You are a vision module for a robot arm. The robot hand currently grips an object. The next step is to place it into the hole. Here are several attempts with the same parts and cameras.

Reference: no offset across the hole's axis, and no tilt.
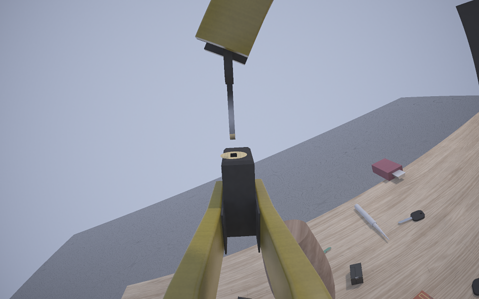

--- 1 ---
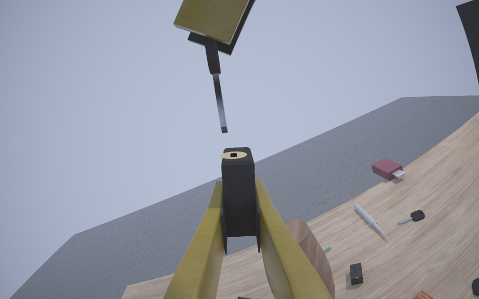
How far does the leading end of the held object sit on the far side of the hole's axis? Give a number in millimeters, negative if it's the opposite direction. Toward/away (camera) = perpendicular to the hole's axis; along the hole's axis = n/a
-6.6
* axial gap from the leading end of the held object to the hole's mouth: 11.8 mm

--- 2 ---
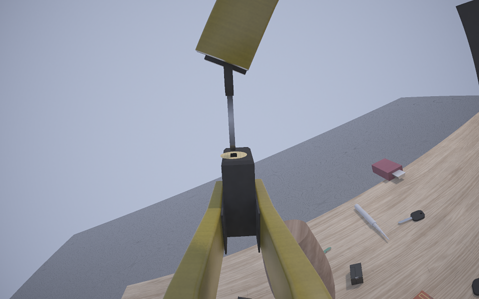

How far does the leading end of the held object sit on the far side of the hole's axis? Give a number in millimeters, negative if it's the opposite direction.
+0.1

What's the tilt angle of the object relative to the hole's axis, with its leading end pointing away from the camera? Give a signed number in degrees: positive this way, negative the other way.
0
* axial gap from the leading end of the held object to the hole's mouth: 2.3 mm

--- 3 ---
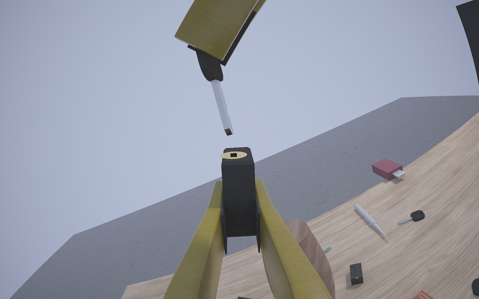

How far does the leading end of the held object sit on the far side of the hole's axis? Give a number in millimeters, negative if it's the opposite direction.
-2.9

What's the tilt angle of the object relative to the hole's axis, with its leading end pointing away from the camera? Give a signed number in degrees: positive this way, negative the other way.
-8
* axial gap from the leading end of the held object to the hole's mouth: 10.0 mm

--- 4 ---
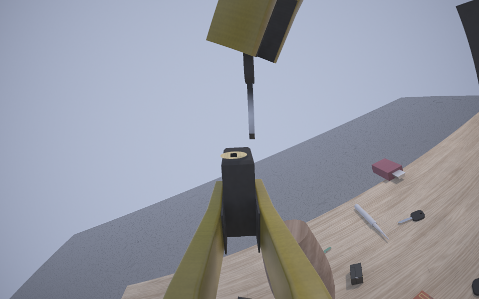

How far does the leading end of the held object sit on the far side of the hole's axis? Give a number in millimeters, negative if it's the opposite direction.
-0.2

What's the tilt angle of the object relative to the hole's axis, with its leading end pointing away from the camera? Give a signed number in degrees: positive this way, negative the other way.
0
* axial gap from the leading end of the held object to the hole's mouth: 7.2 mm

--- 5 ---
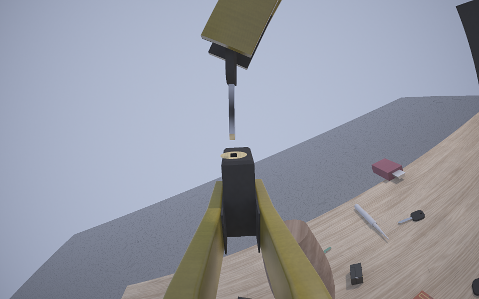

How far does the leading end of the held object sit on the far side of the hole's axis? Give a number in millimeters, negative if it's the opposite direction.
0.0

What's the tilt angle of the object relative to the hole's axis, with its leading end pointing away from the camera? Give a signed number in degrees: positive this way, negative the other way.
-5
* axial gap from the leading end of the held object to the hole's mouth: 7.1 mm
